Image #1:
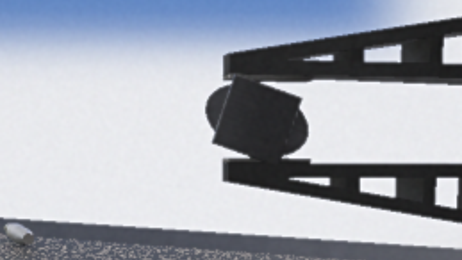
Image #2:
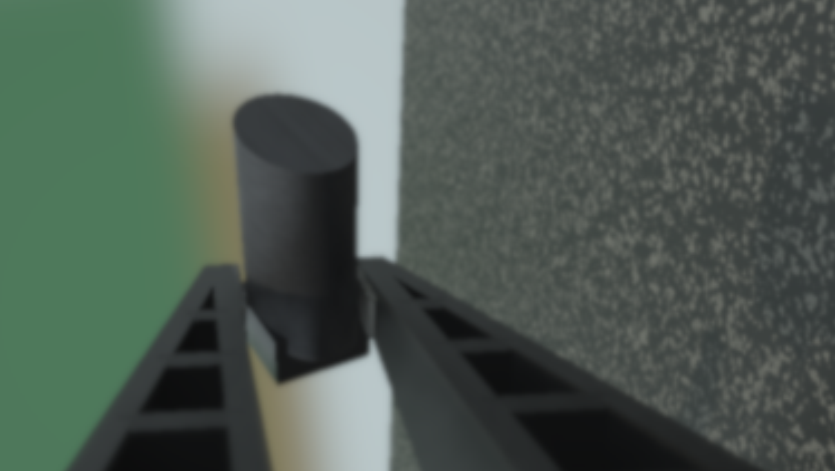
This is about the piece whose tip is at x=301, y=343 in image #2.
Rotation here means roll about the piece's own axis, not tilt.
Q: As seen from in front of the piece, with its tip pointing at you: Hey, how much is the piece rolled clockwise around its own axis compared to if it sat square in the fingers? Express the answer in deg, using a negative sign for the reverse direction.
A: +19
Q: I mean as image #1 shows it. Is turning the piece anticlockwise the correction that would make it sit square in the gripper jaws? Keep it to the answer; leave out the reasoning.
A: yes
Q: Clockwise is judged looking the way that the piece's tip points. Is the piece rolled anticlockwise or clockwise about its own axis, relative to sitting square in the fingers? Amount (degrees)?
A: anticlockwise, 19 deg
